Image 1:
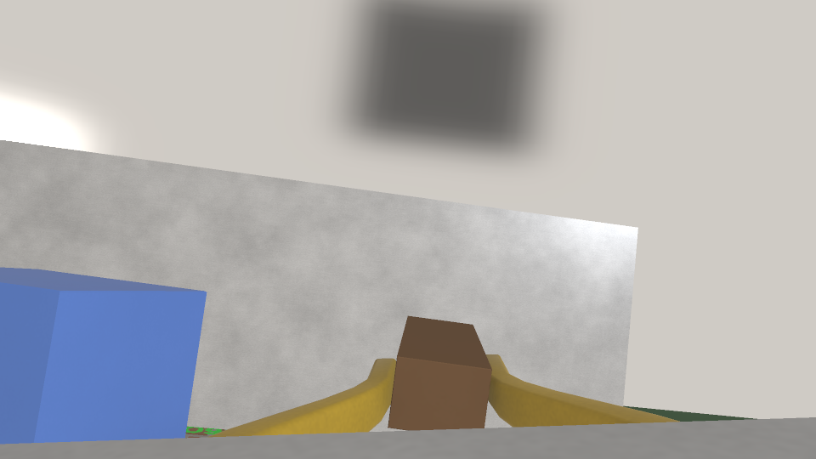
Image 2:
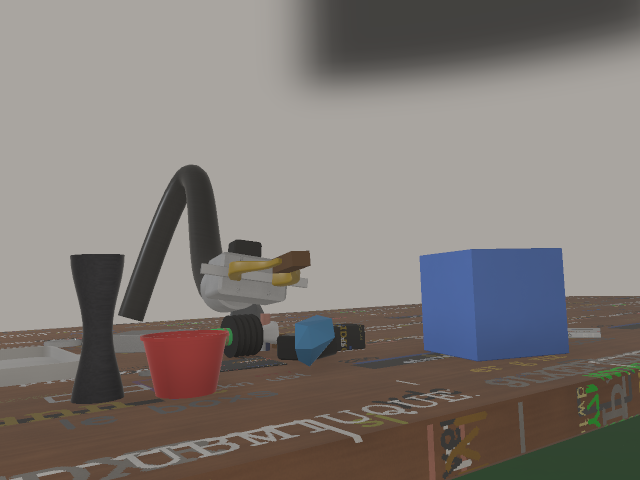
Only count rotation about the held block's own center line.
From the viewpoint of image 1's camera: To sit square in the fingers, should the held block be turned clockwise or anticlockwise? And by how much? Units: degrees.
anticlockwise, 10°
